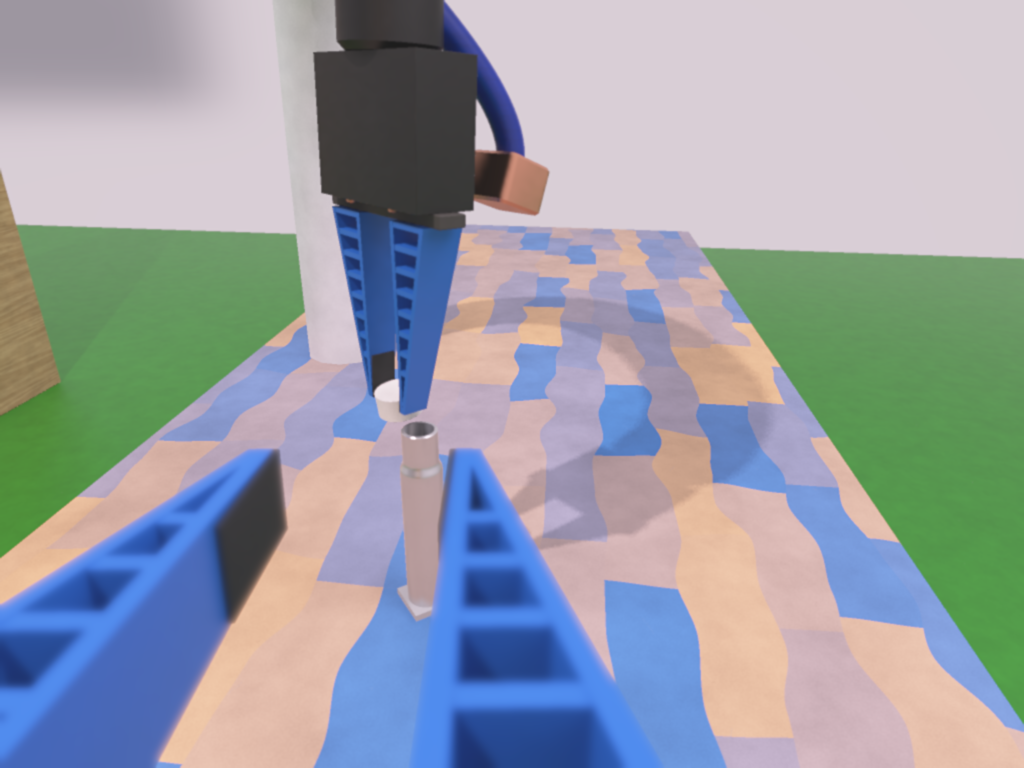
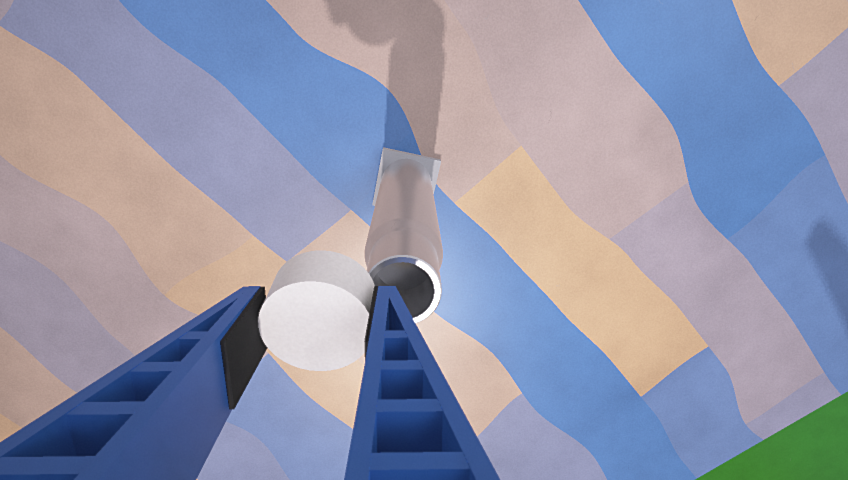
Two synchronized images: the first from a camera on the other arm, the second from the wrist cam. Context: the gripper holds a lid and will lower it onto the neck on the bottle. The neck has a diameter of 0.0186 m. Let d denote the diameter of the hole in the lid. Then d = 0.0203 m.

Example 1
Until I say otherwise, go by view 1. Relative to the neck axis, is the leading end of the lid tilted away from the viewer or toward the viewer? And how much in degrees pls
away, 4 deg

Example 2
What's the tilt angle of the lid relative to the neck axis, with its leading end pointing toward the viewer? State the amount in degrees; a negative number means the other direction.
-4

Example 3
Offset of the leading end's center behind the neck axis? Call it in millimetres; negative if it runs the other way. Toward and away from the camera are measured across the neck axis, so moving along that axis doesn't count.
+15.3

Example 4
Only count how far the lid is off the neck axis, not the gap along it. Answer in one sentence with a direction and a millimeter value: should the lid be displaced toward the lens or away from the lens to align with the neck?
It should be displaced 15.3 mm toward the lens.

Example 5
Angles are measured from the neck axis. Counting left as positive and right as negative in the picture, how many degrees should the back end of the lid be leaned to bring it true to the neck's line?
-7°

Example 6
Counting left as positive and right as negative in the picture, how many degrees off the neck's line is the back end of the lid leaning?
7°
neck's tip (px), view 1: (419, 429)
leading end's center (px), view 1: (401, 410)
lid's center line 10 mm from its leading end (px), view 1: (398, 393)
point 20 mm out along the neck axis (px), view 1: (417, 393)
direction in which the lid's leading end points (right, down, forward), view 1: [0.09, 0.87, 0.49]
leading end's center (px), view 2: (325, 293)
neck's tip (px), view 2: (402, 291)
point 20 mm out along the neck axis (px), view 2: (401, 338)
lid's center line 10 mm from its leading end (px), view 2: (317, 321)
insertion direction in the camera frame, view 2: [-0.03, -0.35, 0.94]
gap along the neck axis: 3.7 mm
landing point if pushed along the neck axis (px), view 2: (327, 286)
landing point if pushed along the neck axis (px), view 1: (401, 416)
